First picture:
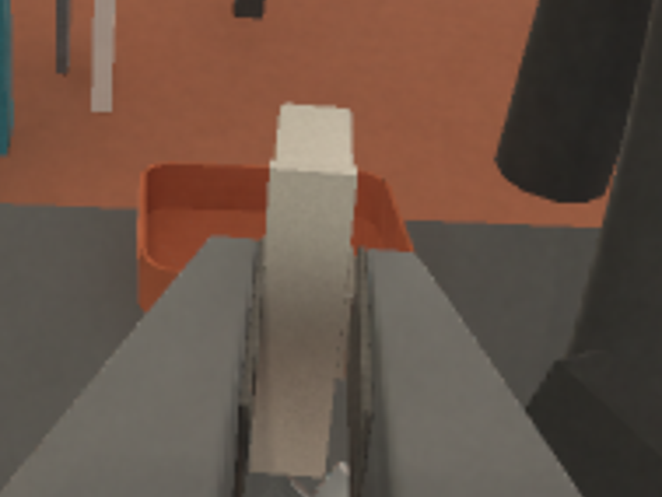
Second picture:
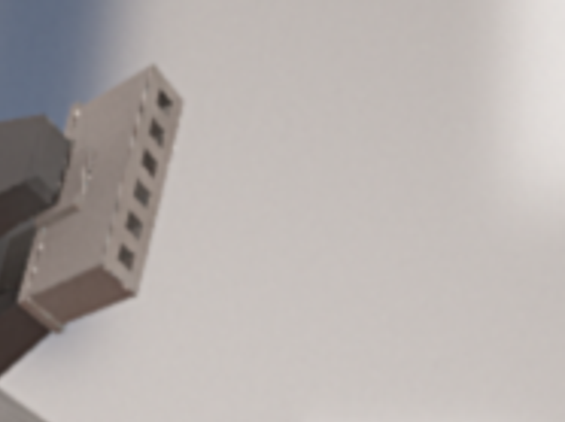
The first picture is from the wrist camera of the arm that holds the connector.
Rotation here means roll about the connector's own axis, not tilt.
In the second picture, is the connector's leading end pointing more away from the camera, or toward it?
toward
